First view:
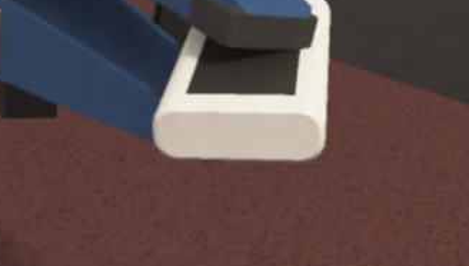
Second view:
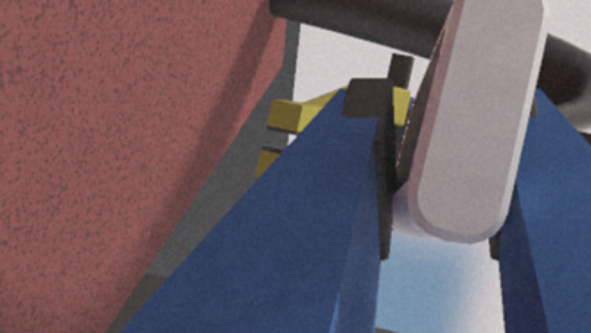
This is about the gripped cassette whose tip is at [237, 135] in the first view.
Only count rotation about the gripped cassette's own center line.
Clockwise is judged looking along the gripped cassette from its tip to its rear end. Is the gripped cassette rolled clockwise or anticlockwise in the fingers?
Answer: Anticlockwise

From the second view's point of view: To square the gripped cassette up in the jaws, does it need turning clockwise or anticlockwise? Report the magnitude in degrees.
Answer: Anticlockwise, 14°

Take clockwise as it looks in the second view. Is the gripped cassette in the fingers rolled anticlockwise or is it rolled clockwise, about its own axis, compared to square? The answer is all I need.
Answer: Clockwise
